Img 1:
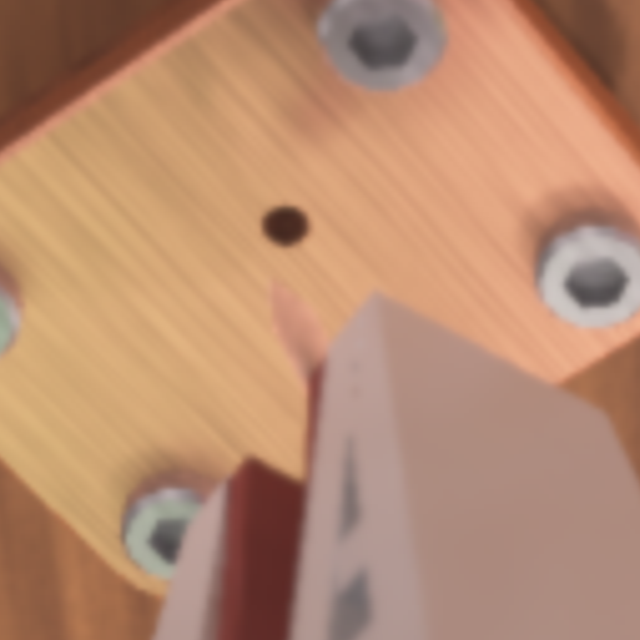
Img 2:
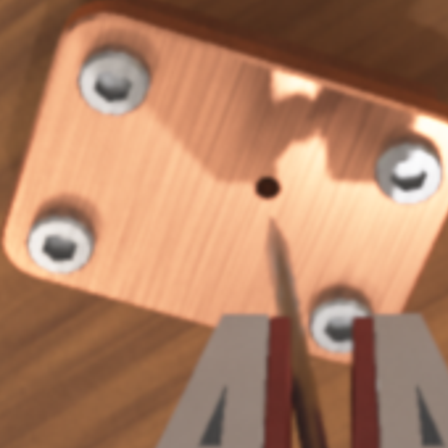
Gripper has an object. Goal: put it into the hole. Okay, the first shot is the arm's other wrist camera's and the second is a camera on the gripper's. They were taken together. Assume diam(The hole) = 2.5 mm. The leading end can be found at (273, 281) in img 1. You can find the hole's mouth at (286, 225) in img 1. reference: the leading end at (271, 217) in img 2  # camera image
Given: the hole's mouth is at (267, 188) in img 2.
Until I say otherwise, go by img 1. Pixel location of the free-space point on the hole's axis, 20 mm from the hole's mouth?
(270, 477)
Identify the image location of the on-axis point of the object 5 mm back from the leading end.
(304, 341)
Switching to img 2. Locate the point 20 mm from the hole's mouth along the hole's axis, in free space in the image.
(259, 322)
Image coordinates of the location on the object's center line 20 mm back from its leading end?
(307, 412)
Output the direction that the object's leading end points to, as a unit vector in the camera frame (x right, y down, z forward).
[-0.16, -0.69, 0.71]
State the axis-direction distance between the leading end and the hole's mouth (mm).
6.1 mm
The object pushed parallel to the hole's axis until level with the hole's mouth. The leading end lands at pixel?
(273, 180)
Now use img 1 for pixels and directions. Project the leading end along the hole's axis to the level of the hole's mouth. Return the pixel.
(277, 211)
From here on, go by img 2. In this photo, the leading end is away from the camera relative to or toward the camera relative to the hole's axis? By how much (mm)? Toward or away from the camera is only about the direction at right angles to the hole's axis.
toward, 0.8 mm
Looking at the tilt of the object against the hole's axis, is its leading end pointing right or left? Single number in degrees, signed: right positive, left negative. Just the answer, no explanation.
-10
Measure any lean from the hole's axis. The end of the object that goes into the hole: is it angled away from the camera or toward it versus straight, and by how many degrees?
Toward the camera, 16°
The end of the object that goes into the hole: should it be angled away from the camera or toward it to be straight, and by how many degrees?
Away from the camera, 16°
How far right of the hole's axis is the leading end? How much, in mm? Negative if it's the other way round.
0.4
